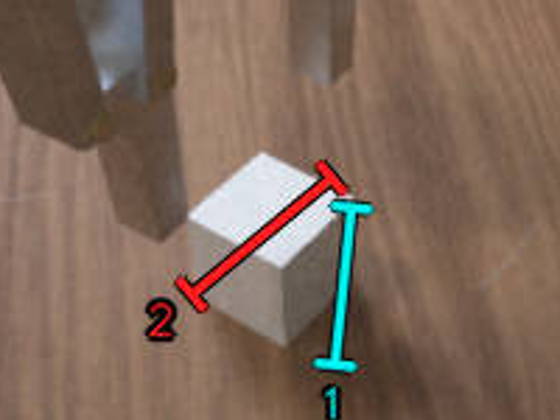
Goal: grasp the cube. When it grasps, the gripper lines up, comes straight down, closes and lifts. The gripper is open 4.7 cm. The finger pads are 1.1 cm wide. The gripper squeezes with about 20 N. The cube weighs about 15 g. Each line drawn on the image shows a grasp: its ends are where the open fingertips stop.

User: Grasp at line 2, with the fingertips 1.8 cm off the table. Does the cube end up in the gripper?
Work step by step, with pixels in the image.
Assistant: Open fingertips: (191, 294) and (331, 178)
Way in: clear.
The fingers overlap it by 0.8 cm from their tips.
Width at the pads: 2.5 cm
Once gripped, the pads press on it head-on.
Weight: about 15 g
Center of mass: (272, 249), 0.1 cm horizontally from the middle of where it's gripped
The pads can hold that.
Answer: Yes
